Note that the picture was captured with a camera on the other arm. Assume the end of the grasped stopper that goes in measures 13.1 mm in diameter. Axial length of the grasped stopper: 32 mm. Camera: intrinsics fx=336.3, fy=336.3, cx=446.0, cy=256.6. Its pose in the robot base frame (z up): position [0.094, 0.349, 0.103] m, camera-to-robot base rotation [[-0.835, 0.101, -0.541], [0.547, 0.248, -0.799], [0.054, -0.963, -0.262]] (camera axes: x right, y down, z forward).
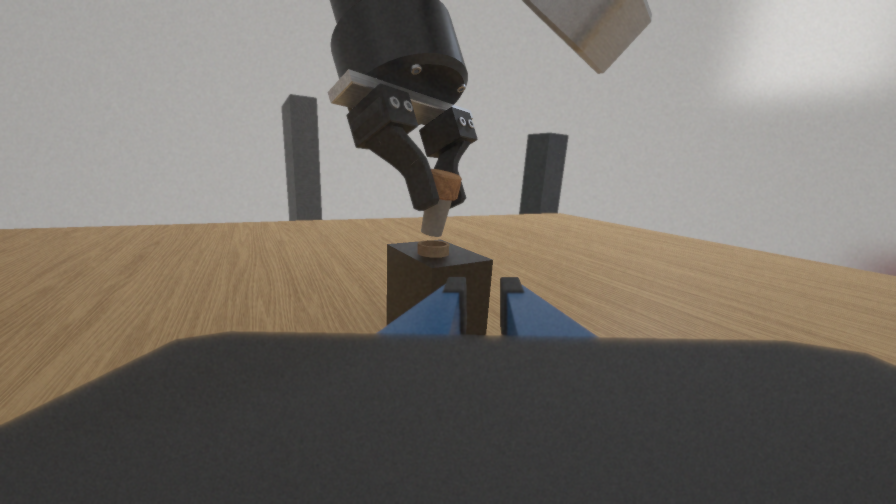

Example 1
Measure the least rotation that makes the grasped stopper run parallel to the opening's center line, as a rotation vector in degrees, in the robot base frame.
[10, 5, 0]
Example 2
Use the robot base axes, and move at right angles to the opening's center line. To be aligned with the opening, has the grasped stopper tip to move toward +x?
no
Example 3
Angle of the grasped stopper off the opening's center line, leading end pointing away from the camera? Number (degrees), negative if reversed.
6
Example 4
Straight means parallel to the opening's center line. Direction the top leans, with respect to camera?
Toward the camera.
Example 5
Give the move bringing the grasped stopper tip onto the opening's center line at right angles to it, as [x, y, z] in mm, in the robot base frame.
[-2.0, -0.5, 0.0]
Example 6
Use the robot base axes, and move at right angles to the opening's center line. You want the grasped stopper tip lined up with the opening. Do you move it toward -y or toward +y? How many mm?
0.5 mm -y
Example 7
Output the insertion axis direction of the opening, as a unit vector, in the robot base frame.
[0.00, 0.00, -1.00]
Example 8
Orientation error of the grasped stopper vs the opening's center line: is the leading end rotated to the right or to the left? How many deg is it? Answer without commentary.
9 deg left
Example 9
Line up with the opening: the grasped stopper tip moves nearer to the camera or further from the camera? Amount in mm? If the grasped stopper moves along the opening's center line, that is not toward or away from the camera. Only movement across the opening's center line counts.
Unclear from this view: probably between 4.0 mm nearer and 6.0 mm further. A closer look or another angle would help.
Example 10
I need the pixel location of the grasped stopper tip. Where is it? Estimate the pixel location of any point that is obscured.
[431, 233]
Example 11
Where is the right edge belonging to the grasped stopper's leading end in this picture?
[441, 235]
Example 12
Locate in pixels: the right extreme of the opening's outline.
[446, 244]
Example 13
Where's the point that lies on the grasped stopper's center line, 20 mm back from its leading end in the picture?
[439, 196]
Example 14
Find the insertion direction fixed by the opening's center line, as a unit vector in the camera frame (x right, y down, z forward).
[-0.05, 0.96, 0.26]
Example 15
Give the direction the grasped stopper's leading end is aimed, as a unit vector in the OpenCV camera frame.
[-0.22, 0.91, 0.35]
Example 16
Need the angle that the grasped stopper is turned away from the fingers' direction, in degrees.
37
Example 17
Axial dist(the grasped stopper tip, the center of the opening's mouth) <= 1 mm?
no
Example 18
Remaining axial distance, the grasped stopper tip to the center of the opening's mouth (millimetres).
6.1 mm
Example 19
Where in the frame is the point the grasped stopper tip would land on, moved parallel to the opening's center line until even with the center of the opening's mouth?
[430, 244]
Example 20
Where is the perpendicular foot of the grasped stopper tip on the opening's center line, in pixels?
[434, 232]
